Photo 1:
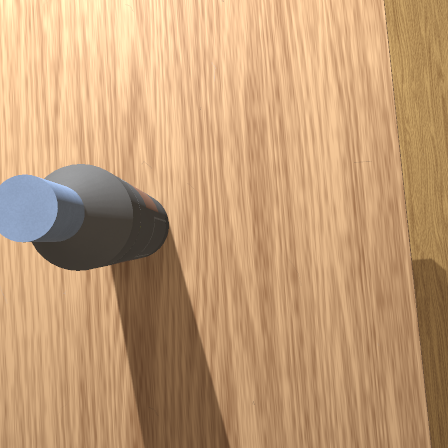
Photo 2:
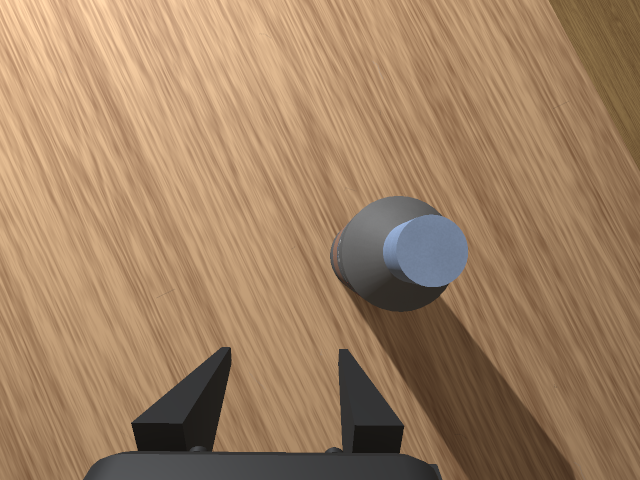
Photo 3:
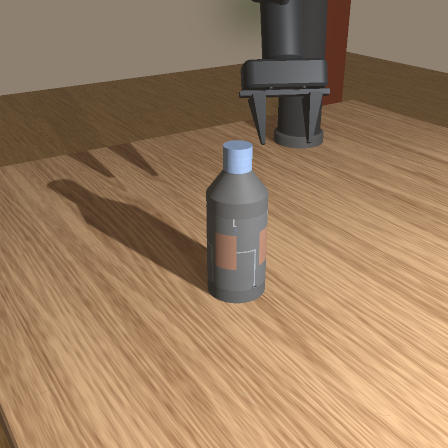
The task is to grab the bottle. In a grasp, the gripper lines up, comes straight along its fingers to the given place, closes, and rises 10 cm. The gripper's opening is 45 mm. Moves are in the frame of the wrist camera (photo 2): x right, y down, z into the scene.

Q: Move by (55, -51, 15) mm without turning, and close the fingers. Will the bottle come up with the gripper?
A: Yes
